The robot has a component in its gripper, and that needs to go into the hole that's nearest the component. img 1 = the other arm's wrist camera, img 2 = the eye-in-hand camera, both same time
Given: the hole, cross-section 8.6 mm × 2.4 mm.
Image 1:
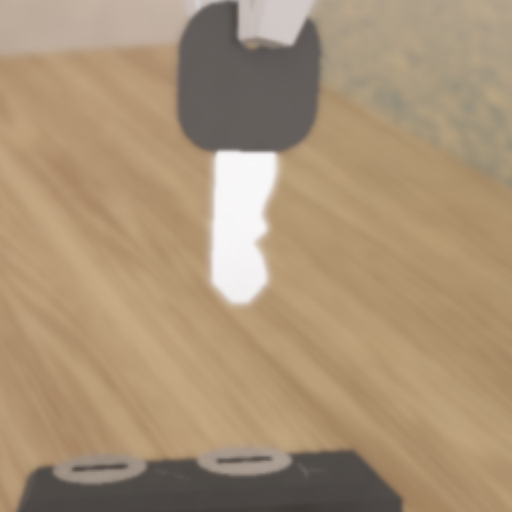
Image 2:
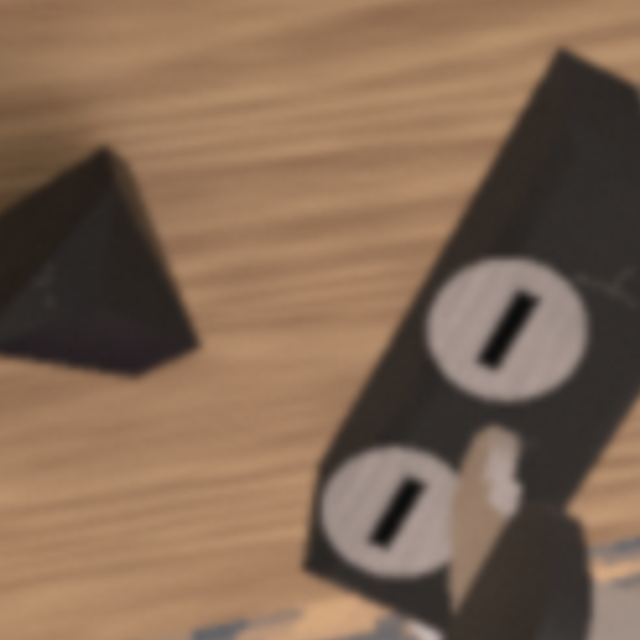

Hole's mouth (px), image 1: (244, 460)
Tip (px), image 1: (238, 300)
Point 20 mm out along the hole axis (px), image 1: (241, 331)
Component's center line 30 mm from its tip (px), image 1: (247, 90)
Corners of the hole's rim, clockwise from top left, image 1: (215, 459), (270, 456), (273, 460), (217, 464)
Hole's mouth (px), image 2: (507, 330)
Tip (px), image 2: (483, 452)
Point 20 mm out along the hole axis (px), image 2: (508, 438)
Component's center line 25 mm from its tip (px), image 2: (493, 617)
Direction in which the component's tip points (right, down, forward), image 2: [0.05, -0.38, 0.92]
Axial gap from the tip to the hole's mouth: 24.3 mm
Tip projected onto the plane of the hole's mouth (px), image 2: (484, 319)
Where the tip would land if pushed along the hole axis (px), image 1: (241, 455)
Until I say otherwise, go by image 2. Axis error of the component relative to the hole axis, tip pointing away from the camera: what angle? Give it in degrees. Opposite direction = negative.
3
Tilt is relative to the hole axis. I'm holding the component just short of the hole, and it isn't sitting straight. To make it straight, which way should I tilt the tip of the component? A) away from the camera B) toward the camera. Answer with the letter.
B
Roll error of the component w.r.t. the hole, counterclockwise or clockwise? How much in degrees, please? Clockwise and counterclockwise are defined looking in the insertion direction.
Counterclockwise, 2°
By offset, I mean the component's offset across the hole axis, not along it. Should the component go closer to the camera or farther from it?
Farther
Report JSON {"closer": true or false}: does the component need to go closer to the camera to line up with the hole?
{"closer": false}
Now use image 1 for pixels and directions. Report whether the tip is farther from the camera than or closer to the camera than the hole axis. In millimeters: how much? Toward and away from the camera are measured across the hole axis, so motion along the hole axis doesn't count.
Farther, 2.3 mm
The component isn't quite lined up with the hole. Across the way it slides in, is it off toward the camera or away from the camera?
away
